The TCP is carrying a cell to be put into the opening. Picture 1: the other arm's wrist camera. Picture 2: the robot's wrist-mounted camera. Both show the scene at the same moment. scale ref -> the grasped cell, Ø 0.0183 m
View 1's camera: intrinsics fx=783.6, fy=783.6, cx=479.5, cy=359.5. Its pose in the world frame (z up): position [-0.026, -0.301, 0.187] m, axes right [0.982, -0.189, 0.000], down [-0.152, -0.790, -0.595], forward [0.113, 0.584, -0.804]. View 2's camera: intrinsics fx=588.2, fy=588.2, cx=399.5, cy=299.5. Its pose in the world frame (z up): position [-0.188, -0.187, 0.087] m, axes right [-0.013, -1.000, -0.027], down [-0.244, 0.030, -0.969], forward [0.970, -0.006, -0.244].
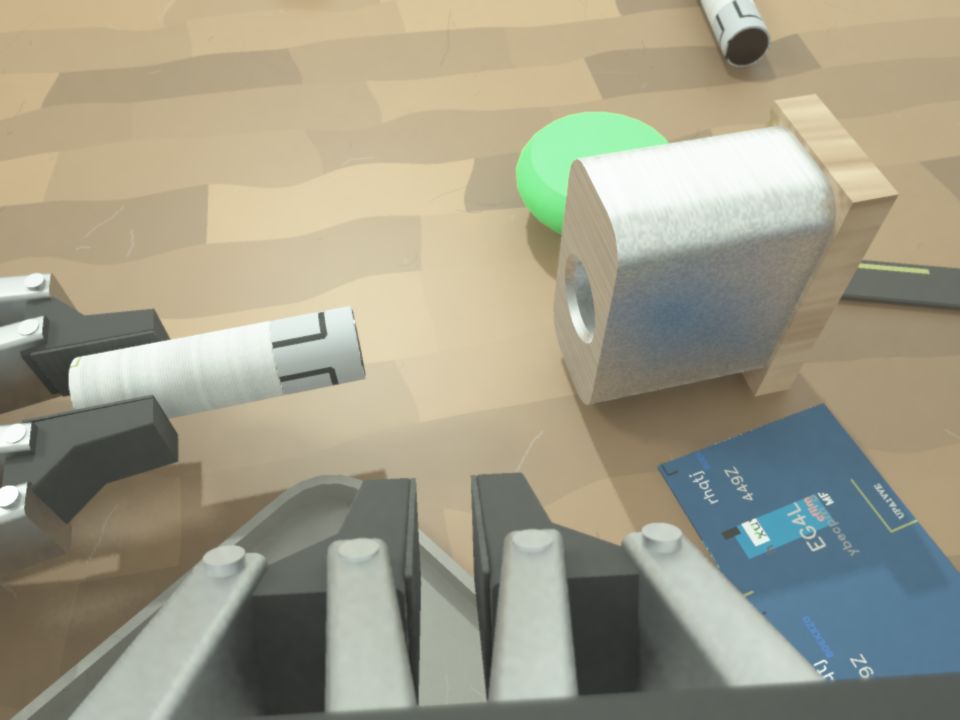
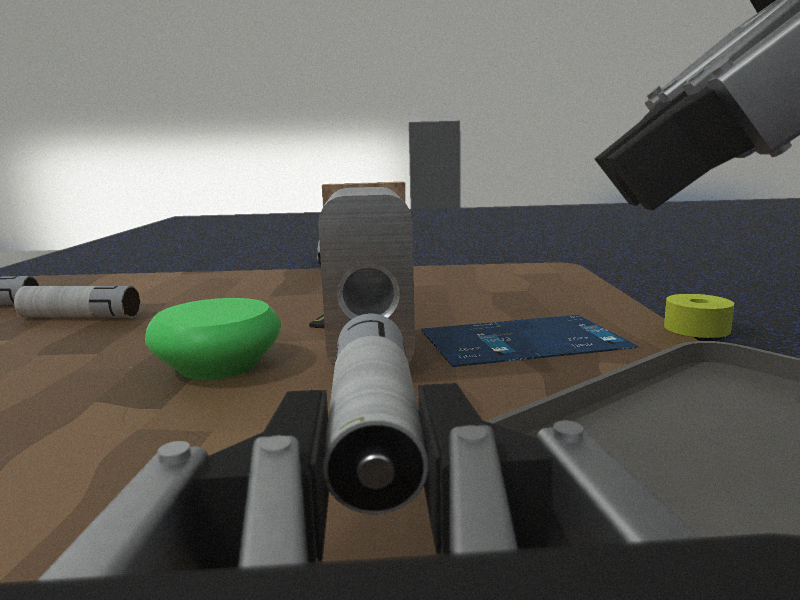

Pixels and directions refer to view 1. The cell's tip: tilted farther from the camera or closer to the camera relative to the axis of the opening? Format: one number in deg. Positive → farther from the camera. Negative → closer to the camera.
-1
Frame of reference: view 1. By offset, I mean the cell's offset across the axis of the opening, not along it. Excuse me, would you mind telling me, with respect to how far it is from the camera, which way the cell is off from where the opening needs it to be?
Too far from the camera
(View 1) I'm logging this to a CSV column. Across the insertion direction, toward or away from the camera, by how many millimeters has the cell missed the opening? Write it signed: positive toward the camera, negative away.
-0.8
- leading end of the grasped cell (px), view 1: (359, 342)
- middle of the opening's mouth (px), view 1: (579, 298)
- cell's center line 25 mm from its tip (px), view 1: (256, 362)
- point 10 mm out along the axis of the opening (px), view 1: (541, 306)
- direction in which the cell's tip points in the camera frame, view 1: [0.97, -0.20, 0.13]
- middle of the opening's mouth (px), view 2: (368, 294)
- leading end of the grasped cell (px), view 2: (370, 344)
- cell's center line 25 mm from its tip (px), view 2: (372, 379)
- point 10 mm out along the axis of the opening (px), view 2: (368, 300)
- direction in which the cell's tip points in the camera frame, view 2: [-0.06, -0.25, 0.97]
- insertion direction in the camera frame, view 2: [-0.07, -0.24, 0.97]
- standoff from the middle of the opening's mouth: 56.6 mm
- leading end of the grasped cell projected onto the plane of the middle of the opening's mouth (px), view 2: (368, 296)
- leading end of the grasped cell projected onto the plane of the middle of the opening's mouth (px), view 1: (578, 300)
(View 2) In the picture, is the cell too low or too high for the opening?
It's too low in the picture.
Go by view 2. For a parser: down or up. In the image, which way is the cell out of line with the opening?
down
